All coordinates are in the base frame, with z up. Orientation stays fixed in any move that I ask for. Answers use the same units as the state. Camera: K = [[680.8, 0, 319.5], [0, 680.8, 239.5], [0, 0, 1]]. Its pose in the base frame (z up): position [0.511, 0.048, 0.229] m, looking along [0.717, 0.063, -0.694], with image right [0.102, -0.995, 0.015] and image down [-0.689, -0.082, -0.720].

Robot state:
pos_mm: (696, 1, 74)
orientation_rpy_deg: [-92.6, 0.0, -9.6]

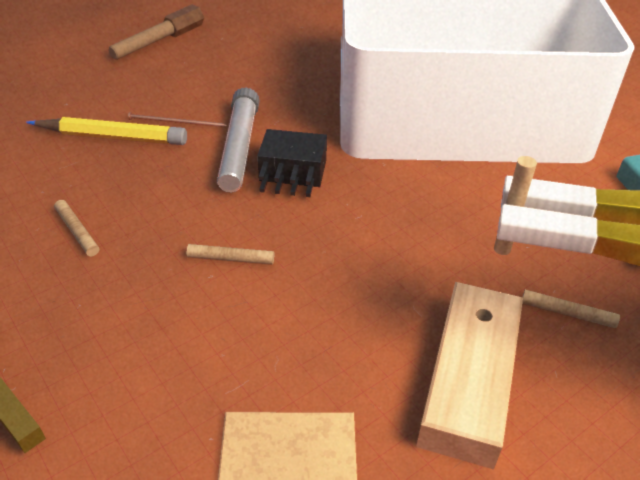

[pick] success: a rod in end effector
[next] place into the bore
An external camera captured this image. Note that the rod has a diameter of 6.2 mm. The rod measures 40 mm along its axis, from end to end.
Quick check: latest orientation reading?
[-92.6, 0.0, -9.6]
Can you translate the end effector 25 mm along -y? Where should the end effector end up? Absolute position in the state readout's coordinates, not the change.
(696, -24, 74)
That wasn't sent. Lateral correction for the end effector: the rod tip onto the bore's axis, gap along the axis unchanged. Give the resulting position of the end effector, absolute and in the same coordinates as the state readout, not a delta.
(696, 1, 74)
